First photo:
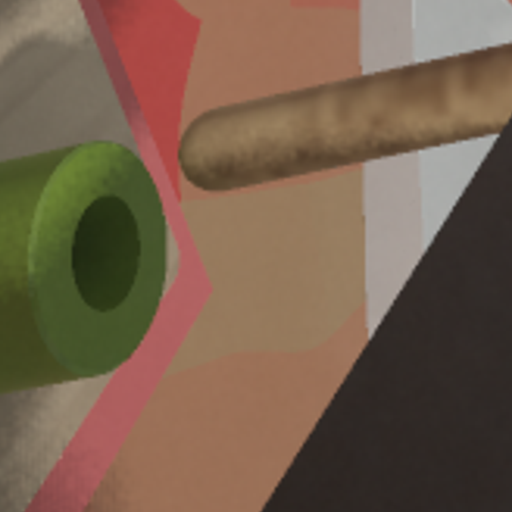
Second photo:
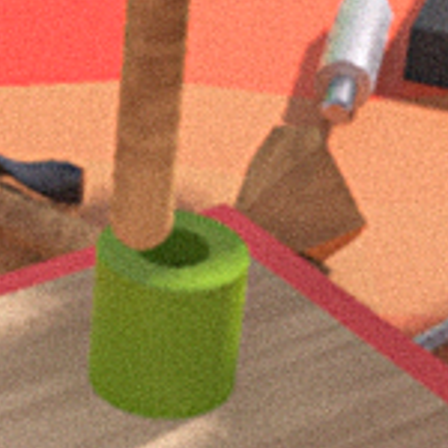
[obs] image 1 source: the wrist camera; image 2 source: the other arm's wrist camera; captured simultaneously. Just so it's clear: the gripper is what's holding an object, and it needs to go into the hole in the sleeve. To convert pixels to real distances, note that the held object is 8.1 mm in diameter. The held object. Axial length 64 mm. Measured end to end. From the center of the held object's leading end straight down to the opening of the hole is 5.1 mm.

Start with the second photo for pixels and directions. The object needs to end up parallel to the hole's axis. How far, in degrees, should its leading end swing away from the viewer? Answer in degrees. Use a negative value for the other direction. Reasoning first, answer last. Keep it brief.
If it were straight, the object would be seen about 58° from end-on
It's seen about 58° from end-on
Its tail end leans 58 - 58 = 0°
Answer: 0
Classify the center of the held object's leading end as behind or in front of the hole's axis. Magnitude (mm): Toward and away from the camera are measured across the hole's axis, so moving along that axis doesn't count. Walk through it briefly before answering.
The second photo: leading end at x=139, y=244, hole at x=172, y=247
The first photo: leading end at x=185, y=156, hole at x=107, y=251
Let g be the gap along the axis, d the offset away from the second photo's camera, and s the offset to the right in the second photo
s ≈ -4.4 mm
In the second photo it looks 0.1 mm out along the axis: 0.85 g + 0.53 d = 0.1
In the first photo it looks -7.3 mm across the axis (down is positive): 0.99 d - 0.12 s = -7.3
Solving: g = 5.0 mm, d = -7.9 mm
Answer: in front, 7.9 mm
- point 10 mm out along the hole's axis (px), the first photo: x=206, y=231
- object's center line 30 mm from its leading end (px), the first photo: x=469, y=95
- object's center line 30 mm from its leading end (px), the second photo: x=155, y=34
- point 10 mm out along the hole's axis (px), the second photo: x=178, y=182
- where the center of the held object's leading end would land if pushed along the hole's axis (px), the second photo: x=136, y=277
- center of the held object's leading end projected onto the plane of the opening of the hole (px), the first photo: x=139, y=166
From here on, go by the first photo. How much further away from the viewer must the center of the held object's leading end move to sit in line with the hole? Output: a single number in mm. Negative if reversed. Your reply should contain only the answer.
-5.6
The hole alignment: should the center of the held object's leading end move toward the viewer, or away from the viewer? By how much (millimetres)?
toward, 5.6 mm
